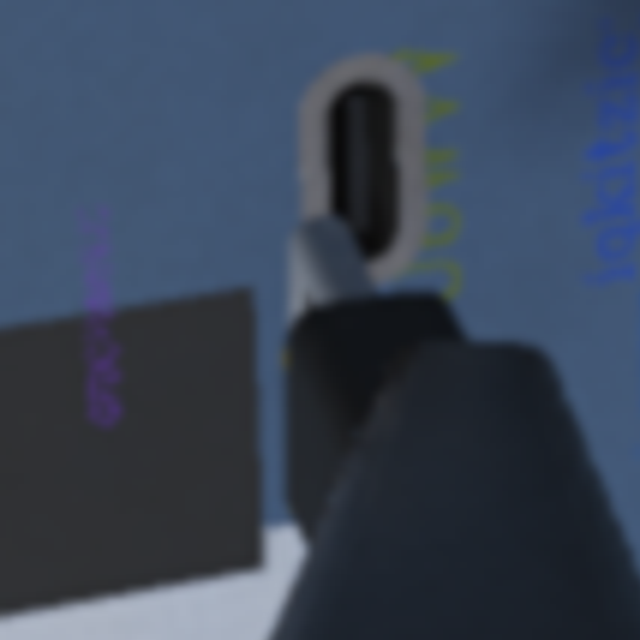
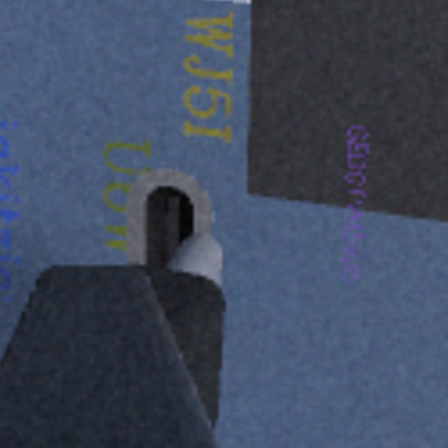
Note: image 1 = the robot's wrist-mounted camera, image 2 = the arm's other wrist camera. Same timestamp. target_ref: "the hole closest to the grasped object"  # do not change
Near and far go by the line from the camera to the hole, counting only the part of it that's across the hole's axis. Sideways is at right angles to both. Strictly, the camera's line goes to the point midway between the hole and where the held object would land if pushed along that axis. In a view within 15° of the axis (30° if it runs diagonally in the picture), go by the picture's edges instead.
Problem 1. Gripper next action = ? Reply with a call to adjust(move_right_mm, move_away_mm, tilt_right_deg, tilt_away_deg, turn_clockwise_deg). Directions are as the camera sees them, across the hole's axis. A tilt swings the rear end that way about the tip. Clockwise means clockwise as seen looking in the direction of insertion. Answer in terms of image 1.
adjust(4.2, 0.4, 1, -4, -1)
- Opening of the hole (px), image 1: (363, 172)
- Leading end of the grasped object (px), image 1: (316, 297)
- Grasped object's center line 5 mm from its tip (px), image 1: (350, 367)
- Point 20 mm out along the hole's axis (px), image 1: (506, 421)
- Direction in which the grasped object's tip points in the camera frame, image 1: [-0.31, -0.53, 0.79]
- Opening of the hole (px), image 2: (169, 249)
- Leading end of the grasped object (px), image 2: (200, 295)
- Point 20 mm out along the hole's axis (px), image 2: (68, 413)
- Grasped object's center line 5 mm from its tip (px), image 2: (176, 331)
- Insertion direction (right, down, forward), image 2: [0.29, -0.42, 0.86]
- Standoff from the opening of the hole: 7 mm
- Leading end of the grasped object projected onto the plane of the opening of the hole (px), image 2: (231, 240)
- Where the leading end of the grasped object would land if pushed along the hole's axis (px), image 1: (272, 213)
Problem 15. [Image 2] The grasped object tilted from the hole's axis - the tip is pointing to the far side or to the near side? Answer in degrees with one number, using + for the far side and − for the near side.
3
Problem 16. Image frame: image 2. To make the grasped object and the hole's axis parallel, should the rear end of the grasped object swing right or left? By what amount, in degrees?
2° right
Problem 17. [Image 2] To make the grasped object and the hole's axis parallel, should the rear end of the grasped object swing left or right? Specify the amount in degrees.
2° right
